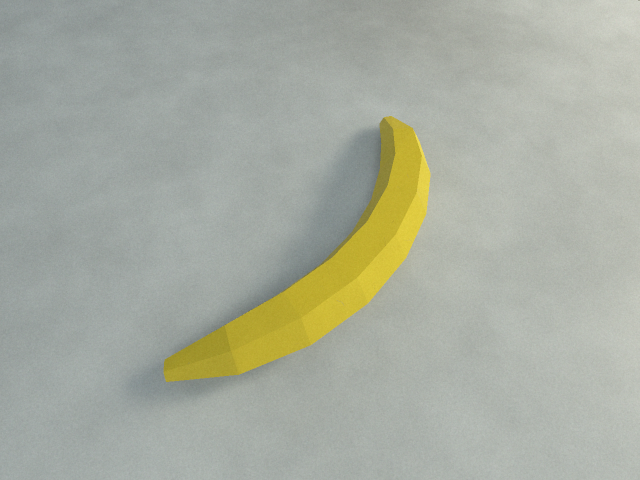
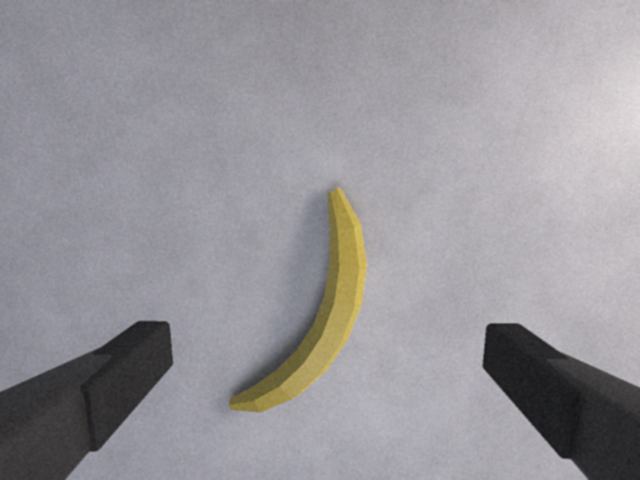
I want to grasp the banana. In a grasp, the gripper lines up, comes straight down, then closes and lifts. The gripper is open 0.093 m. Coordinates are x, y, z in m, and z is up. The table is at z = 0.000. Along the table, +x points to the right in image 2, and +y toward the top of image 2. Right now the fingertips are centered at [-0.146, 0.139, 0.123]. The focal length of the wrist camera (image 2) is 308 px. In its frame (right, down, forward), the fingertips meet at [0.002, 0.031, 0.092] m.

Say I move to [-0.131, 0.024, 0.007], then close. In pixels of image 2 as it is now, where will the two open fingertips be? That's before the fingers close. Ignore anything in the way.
[282, 410] and [409, 412]

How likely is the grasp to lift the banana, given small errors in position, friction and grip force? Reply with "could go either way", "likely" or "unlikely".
unlikely

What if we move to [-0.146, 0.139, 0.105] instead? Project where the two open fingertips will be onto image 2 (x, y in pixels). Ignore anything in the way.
[197, 318] and [457, 320]

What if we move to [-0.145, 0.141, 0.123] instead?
[173, 338] and [485, 341]

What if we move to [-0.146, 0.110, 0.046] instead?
[243, 324] and [409, 325]

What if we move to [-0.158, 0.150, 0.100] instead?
[167, 284] and [420, 285]
